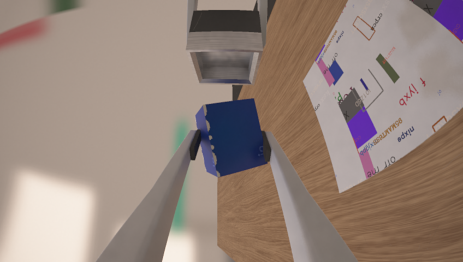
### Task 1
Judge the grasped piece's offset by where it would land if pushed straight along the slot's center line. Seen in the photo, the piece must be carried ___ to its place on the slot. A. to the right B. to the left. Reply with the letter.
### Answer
A
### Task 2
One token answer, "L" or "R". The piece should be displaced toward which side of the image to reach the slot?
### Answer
R
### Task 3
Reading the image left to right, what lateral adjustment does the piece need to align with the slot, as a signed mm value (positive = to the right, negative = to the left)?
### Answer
+0.8 mm
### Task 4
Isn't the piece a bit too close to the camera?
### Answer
No
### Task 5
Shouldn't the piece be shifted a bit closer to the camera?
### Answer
Yes
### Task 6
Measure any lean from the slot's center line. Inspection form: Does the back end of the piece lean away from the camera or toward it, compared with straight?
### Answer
The back end leans 10° away from the camera.
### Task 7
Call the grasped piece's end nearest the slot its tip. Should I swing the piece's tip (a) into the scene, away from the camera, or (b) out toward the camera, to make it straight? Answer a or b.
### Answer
a
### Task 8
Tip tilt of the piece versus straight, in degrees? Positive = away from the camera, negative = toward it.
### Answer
-10°
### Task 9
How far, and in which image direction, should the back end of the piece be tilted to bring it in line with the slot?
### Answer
13° to the left
